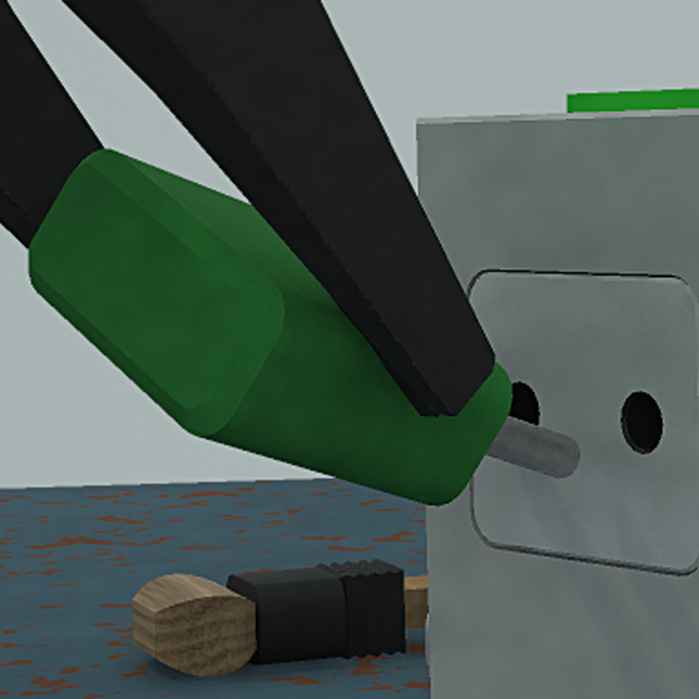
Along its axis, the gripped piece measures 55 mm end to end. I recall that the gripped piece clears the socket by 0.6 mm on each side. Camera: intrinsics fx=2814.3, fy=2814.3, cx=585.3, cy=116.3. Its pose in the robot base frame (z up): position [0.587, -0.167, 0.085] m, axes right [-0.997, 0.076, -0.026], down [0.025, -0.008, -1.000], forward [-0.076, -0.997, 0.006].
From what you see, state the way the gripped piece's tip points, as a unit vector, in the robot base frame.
[-0.63, -0.71, -0.30]

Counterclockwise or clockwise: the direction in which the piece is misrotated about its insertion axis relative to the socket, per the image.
clockwise

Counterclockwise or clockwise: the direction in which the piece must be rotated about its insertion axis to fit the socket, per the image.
counterclockwise

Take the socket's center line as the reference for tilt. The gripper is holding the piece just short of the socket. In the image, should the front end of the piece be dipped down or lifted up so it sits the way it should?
up

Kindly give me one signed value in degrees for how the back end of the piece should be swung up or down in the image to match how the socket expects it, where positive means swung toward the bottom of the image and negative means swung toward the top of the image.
+16°

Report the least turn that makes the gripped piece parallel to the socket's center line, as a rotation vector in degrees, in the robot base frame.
[-10, 14, -11]

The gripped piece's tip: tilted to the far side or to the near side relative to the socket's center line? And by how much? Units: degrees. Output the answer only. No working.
far side, 14°

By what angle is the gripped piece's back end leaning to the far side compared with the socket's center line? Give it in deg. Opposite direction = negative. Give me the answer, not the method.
-14

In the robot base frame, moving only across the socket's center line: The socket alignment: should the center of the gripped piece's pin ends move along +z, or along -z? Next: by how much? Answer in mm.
0 mm

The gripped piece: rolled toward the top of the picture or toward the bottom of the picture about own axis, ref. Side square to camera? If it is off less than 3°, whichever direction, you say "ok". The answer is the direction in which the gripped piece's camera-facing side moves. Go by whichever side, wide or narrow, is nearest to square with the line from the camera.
down

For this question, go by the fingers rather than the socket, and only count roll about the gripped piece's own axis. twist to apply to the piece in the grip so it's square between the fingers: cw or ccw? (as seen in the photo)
ccw

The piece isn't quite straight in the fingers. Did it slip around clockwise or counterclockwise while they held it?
It slipped around clockwise, 24 degrees.

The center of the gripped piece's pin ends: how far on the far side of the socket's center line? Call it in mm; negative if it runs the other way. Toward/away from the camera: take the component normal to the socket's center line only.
8

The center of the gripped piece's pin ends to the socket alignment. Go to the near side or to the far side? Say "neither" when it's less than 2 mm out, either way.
near side

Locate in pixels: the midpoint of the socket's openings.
[579, 417]

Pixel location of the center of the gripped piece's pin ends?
[508, 412]

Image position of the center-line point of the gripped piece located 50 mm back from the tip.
[172, 294]

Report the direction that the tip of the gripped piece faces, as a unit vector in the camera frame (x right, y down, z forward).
[0.59, 0.29, 0.76]

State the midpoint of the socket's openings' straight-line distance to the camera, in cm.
29.0 cm

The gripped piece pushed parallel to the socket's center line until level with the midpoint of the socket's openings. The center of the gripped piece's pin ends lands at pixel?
[532, 409]

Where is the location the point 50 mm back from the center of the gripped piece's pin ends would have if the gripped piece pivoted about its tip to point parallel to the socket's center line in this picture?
[88, 457]
